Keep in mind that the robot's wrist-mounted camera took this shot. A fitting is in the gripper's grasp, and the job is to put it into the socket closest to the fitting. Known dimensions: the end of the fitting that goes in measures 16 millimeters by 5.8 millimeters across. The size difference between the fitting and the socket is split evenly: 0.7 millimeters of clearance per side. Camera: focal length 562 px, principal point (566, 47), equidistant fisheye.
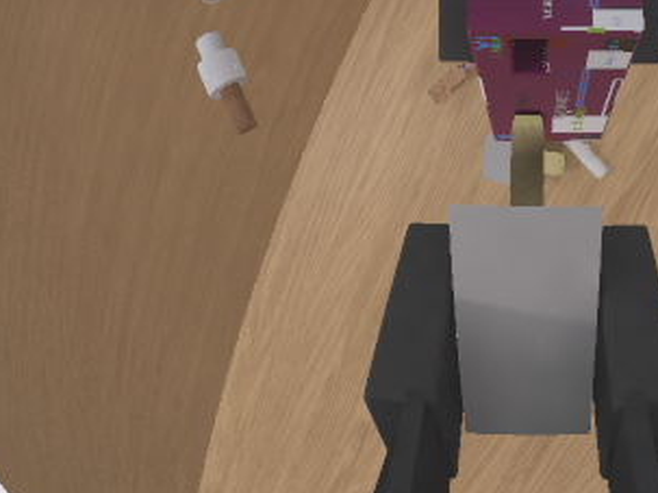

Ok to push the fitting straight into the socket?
Yes. It's lined up and straight, so slide it straight in.
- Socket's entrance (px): (529, 58)
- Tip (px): (528, 125)
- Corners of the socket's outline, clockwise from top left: (509, 40), (548, 40), (546, 75), (513, 74)
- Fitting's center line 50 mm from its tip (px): (528, 388)
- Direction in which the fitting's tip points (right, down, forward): [-0.01, -0.91, 0.42]
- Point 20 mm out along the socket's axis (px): (528, 154)
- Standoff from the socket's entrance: 14.0 mm
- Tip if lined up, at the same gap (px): (528, 125)
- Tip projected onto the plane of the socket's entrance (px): (529, 58)
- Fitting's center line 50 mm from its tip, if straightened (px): (528, 388)
